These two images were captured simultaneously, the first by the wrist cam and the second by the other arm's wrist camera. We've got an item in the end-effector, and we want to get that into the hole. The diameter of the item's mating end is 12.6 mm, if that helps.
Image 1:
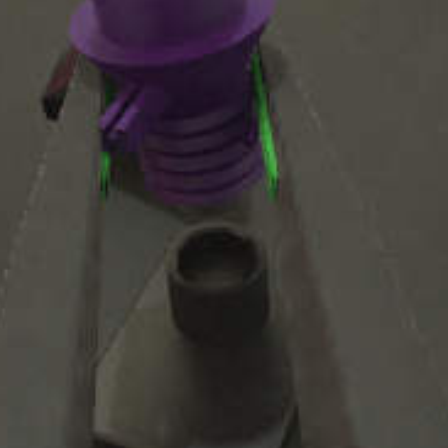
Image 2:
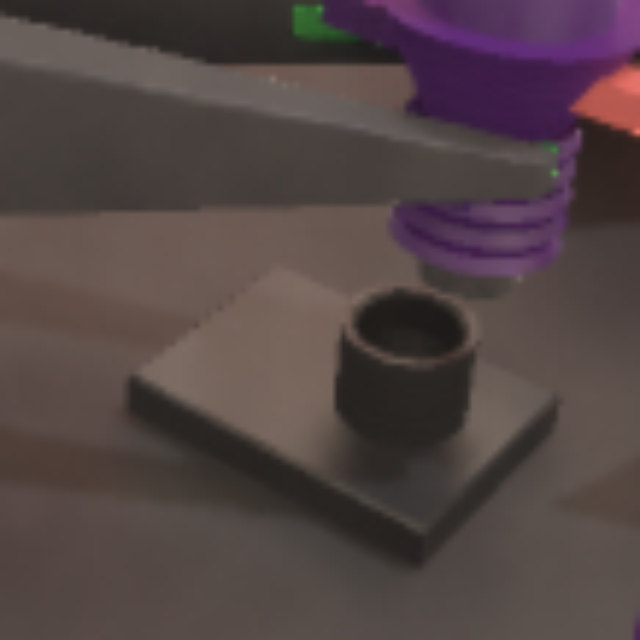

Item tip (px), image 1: (211, 192)
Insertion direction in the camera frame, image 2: [-0.02, 0.86, 0.52]
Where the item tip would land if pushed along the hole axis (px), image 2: (457, 332)

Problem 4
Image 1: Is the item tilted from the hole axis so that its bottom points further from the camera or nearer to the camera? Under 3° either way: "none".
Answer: none
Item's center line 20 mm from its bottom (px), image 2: (491, 127)

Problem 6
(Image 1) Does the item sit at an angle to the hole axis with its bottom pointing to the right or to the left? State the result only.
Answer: Right

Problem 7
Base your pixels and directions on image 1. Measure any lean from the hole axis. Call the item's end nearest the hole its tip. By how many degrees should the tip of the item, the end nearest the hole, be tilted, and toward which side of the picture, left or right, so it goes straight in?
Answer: 6° to the left
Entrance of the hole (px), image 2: (410, 323)
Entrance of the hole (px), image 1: (216, 255)

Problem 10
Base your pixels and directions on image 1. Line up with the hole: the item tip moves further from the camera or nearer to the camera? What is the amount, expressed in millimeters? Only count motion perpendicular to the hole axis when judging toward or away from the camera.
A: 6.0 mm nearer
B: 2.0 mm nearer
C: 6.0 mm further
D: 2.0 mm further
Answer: A

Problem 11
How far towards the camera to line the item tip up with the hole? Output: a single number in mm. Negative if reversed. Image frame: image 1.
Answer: 6.0
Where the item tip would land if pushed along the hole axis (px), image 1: (214, 231)
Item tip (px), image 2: (465, 274)
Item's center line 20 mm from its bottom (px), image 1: (190, 95)
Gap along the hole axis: 8.8 mm
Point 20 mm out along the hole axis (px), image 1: (209, 163)
